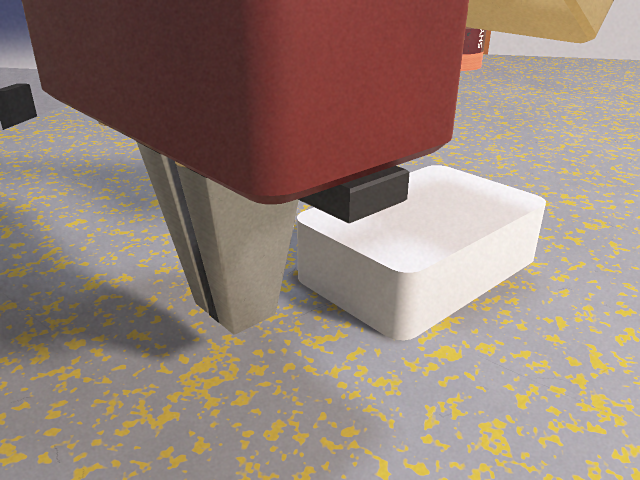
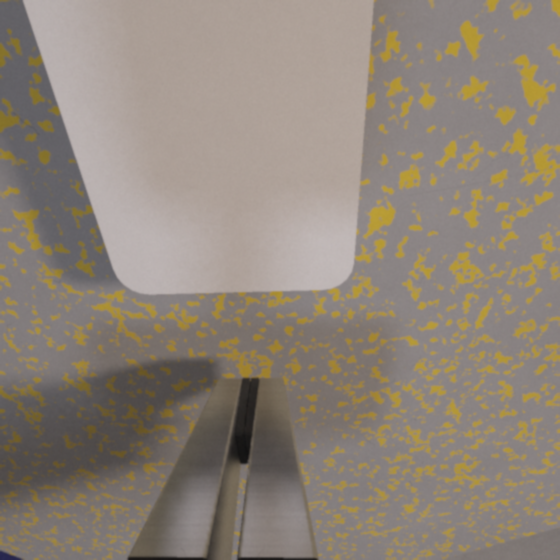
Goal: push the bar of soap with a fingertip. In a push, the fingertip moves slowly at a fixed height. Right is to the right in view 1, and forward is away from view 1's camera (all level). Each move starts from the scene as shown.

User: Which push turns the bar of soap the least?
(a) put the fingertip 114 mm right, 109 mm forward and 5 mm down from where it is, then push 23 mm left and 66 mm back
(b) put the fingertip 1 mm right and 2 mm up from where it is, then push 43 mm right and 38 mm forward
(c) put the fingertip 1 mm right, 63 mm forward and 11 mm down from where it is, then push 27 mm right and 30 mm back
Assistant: (b)

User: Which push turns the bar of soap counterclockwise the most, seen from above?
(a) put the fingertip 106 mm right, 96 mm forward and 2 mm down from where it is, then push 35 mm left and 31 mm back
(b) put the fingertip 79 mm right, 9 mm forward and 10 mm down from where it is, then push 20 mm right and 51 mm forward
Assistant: (b)

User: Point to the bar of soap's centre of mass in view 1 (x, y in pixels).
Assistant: [422, 238]

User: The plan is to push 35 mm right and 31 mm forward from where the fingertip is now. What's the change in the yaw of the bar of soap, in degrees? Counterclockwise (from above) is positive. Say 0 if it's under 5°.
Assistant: 0

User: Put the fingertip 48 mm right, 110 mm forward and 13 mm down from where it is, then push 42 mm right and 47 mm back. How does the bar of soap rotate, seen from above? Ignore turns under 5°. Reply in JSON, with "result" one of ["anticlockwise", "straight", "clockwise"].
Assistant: {"result": "clockwise"}

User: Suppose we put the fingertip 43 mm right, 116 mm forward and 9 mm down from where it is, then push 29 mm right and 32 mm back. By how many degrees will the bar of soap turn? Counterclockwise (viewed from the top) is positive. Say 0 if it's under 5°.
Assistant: -20

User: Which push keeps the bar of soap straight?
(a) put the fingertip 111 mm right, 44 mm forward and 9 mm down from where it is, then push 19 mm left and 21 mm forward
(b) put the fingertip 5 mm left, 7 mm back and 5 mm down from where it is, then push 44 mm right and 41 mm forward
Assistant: (b)

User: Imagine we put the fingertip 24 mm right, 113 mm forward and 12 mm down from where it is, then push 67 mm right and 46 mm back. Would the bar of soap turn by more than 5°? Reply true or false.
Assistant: true

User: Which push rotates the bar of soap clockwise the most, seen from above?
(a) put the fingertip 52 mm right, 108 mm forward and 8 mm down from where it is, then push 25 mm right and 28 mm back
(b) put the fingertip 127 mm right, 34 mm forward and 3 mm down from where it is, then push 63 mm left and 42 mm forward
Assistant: (a)

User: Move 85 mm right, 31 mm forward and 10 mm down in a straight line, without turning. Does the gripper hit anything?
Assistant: Yes

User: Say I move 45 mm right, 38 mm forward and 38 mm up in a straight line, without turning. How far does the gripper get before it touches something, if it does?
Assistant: All the way
